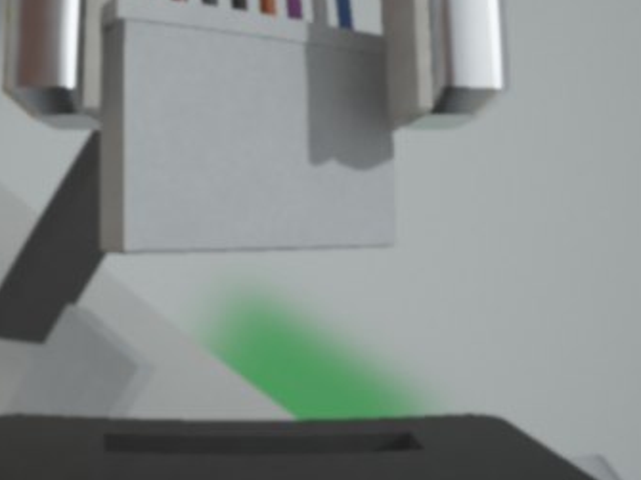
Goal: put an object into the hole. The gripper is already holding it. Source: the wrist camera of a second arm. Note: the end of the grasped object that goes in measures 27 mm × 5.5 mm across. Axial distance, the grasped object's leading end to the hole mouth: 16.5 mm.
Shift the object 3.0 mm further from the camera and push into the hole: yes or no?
No. That move goes the wrong way. Turn the object 30° clockwise, as seen from its back end. Move the object 3.0 mm nearer to the camera. Then push it straight in.
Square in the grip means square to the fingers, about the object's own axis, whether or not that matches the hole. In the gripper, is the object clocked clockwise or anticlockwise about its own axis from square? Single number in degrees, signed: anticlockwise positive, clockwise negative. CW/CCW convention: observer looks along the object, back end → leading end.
+30
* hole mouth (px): (258, 445)
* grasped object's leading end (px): (259, 250)
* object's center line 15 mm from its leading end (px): (256, 80)
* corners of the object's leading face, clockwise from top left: (100, 253), (359, 247), (396, 246), (124, 254)
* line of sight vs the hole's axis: 74°
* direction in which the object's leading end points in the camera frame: [0.02, 1.00, -0.06]
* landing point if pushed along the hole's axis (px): (258, 436)
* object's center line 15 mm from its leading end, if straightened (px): (258, 80)
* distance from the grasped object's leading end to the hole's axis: 3.0 mm
